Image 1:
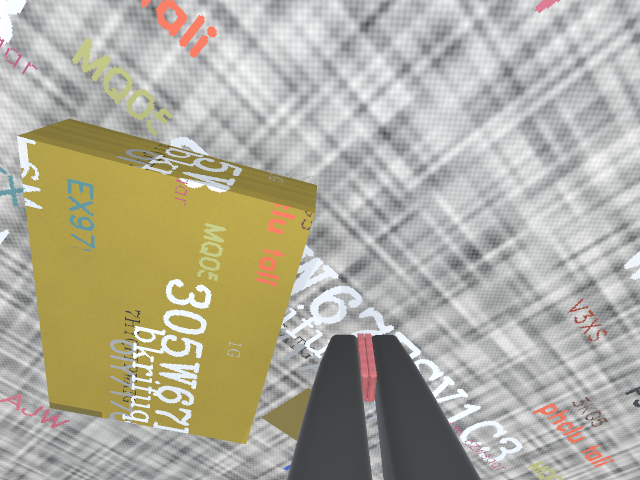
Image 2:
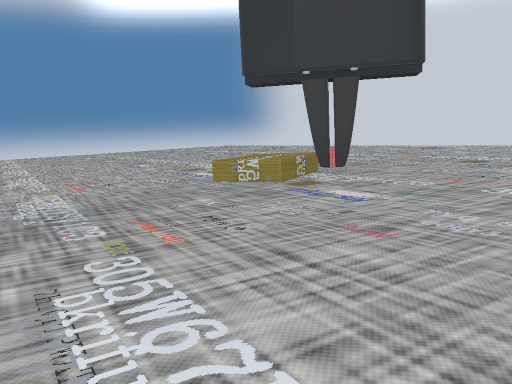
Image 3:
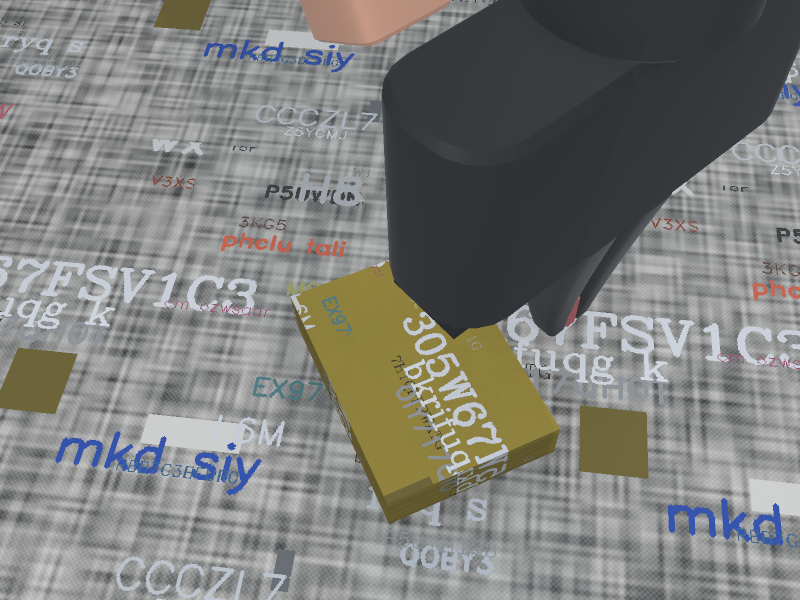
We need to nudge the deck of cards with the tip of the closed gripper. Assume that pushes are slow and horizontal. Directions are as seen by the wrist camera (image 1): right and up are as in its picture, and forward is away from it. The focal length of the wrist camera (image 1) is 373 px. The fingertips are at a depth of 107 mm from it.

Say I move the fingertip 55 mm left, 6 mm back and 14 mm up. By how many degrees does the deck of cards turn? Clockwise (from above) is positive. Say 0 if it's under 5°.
0

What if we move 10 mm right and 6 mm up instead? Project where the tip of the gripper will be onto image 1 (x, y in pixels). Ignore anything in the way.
(399, 325)

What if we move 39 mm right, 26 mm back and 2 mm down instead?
(557, 389)
